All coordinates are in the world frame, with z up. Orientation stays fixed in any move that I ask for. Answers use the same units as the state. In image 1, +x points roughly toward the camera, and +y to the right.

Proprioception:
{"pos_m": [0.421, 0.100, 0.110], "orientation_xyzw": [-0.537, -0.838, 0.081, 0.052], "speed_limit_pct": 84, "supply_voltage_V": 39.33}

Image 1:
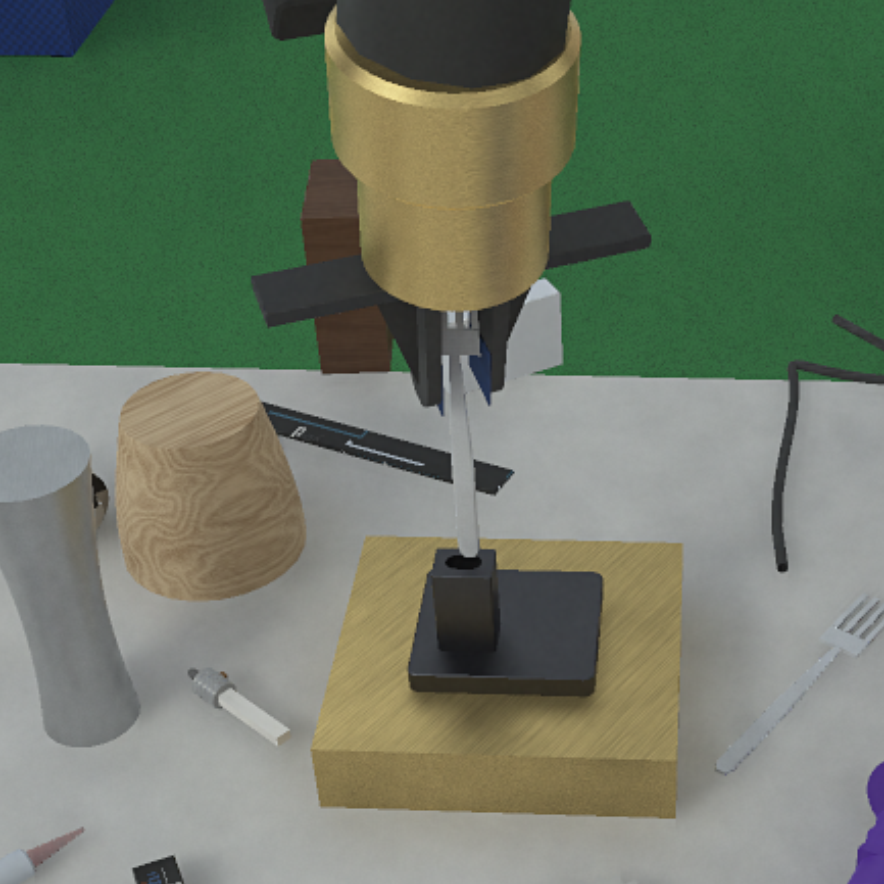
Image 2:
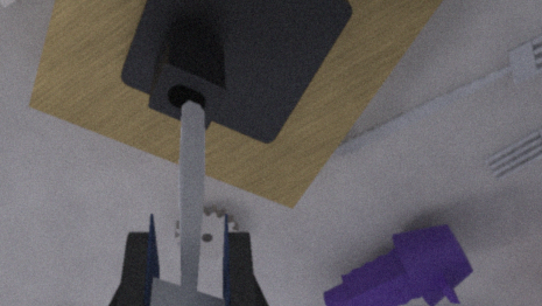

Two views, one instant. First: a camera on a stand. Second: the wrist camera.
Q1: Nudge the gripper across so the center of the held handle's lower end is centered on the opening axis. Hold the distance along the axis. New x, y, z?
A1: [0.421, 0.098, 0.110]
